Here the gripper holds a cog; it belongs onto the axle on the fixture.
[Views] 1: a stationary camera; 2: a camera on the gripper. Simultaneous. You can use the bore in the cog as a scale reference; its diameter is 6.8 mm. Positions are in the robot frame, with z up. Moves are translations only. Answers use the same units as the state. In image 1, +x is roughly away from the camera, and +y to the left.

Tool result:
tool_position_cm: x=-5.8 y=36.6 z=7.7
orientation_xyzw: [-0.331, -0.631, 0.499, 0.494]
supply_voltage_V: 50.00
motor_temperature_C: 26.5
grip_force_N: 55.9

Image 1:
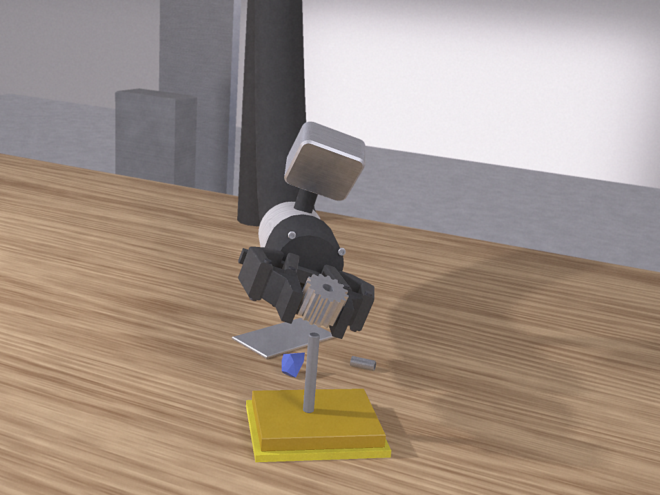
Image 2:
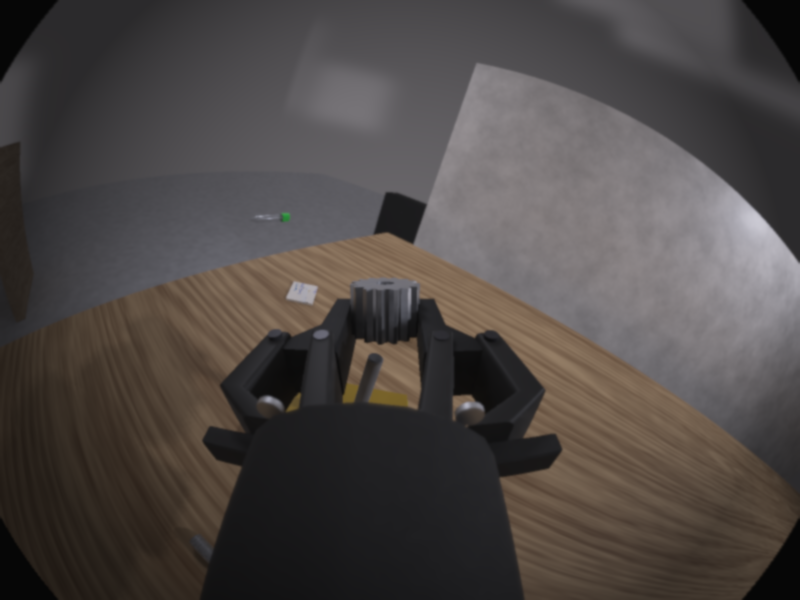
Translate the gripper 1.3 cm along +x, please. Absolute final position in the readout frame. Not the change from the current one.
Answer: x=-4.5 y=36.6 z=7.7
